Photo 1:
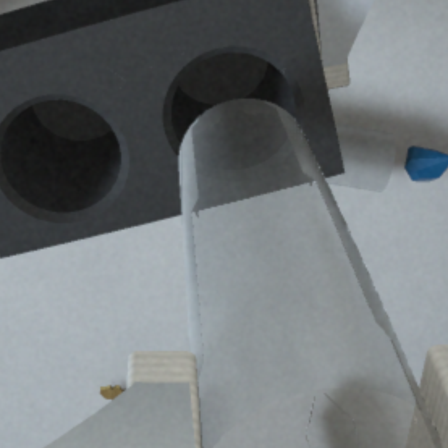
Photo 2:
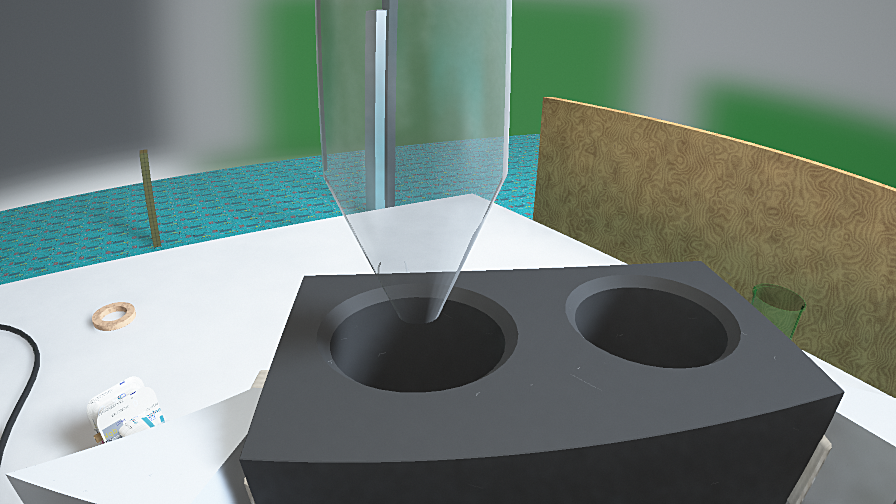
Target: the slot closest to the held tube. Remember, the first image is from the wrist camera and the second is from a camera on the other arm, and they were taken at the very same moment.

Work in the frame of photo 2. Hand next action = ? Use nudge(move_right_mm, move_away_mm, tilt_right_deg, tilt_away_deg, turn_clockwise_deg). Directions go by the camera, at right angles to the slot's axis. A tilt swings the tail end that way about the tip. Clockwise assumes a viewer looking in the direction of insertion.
nudge(-0.3, -0.4, 0, 0, 0)

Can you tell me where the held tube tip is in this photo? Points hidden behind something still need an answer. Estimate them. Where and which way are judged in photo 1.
(234, 121)

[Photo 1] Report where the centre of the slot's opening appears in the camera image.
(234, 115)

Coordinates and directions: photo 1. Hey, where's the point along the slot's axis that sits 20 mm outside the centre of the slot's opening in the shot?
(242, 146)

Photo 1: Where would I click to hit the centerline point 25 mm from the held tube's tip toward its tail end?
(244, 162)

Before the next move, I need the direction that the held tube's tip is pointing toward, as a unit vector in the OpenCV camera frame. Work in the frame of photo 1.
[0.01, -0.35, 0.94]

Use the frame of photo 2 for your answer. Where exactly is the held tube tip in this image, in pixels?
(418, 313)

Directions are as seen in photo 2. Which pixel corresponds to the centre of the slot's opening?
(417, 328)

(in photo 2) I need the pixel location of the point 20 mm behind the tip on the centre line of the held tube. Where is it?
(415, 196)

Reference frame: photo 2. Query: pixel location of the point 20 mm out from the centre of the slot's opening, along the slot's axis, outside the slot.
(414, 215)

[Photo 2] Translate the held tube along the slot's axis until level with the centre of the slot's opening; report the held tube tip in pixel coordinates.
(419, 327)

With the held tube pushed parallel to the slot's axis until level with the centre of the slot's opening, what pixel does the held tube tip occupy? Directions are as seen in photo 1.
(233, 117)
